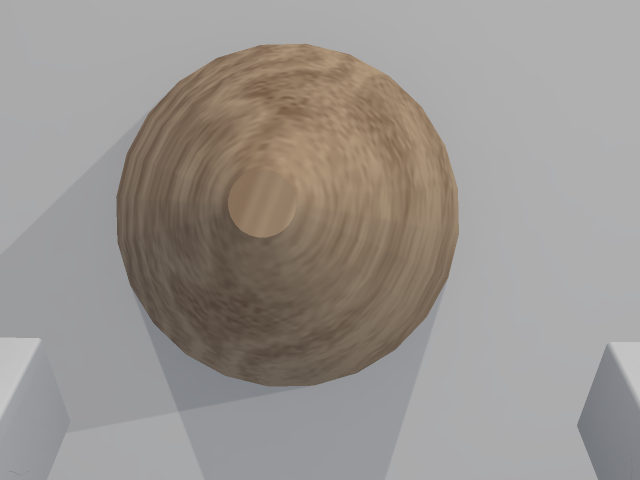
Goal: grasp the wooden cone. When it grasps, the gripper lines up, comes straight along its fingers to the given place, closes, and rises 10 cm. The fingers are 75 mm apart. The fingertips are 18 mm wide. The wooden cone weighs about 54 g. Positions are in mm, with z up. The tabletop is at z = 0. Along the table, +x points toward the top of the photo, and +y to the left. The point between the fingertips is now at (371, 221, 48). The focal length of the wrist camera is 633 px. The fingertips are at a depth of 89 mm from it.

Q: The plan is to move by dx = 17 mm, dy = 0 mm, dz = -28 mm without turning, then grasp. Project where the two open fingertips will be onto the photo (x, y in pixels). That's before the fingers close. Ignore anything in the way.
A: (119, 255) and (527, 258)

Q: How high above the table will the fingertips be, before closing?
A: 21 mm

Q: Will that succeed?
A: No.

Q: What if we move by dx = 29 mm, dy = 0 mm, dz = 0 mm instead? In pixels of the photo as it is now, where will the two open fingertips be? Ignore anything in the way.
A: (56, 174) and (591, 177)

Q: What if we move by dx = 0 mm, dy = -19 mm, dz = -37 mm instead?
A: (230, 339) and (607, 341)
